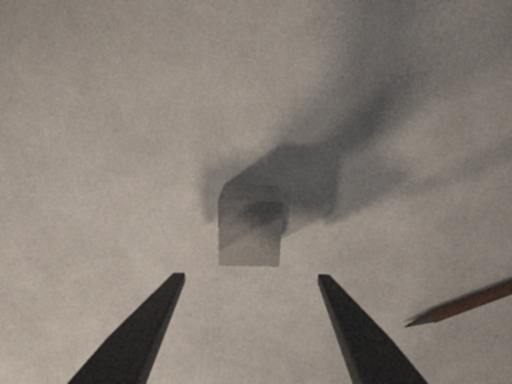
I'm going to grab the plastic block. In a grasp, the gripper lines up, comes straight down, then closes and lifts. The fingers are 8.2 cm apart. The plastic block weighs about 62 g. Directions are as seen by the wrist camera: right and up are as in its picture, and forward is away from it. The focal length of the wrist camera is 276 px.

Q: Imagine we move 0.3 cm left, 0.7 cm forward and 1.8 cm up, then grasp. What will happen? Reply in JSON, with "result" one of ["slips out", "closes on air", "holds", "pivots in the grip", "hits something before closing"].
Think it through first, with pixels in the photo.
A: Open fingertips: [182, 245] and [309, 247]
Their height above the table: 4.0 cm
Way in: clear.
Between the pads: nothing. They close 0.4 cm short of it.
Answer: {"result": "closes on air"}

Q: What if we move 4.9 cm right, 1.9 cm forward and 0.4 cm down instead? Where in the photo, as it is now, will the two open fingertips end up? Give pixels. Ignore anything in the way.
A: [263, 274] and [381, 275]

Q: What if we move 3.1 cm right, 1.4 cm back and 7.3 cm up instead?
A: [233, 156] and [376, 158]

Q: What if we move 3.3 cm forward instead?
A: [196, 262] and [307, 264]

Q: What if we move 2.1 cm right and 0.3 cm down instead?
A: [218, 282] and [350, 283]
